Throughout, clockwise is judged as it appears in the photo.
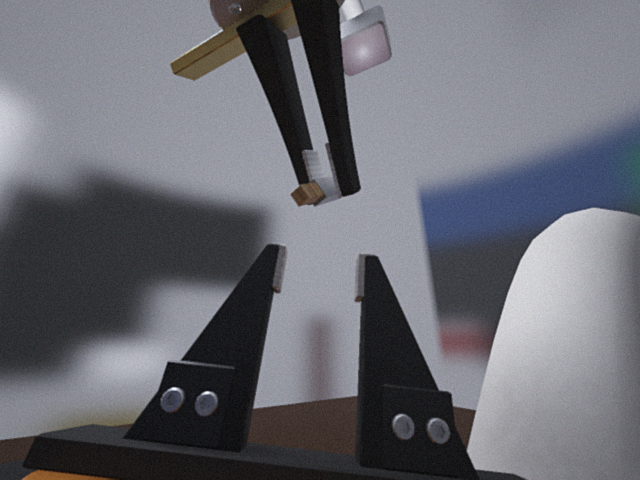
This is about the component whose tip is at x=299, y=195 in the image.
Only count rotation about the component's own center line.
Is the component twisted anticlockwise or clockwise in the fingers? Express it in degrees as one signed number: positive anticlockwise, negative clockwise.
23
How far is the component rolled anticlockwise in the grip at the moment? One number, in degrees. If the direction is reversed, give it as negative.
23
